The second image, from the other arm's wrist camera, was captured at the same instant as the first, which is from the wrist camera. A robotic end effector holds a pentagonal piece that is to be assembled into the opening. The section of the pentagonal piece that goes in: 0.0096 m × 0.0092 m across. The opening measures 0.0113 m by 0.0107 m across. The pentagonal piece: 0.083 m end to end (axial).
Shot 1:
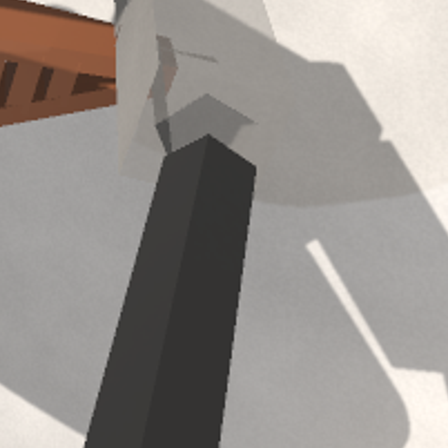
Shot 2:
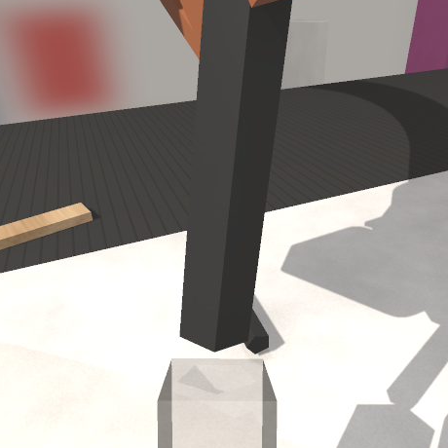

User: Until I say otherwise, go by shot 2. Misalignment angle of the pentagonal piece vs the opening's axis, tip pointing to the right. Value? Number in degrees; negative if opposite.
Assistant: -5
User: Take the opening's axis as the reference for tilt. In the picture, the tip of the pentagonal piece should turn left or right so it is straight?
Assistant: right
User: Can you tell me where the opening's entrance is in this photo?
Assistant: (217, 376)
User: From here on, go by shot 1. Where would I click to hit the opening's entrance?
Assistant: (205, 138)
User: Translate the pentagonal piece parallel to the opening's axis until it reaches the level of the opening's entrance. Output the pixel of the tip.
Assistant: (203, 133)
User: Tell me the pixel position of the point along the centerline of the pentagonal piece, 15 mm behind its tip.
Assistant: (187, 287)
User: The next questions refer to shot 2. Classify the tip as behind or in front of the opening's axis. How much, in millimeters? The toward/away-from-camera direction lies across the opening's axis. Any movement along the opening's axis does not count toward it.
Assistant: 0.5 mm in front
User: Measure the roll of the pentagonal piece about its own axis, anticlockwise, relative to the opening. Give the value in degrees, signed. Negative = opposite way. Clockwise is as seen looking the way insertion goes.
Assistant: 2
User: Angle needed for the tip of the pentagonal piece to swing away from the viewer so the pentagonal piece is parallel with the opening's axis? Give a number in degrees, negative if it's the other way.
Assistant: -13
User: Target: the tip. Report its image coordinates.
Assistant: (213, 333)
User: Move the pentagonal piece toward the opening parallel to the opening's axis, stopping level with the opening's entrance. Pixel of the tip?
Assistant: (213, 378)
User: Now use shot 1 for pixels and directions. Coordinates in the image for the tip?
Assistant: (210, 173)
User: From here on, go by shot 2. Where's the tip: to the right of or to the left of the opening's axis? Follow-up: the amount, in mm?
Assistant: 0.5 mm left
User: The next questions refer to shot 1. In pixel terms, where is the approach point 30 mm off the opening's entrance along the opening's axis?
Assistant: (246, 377)
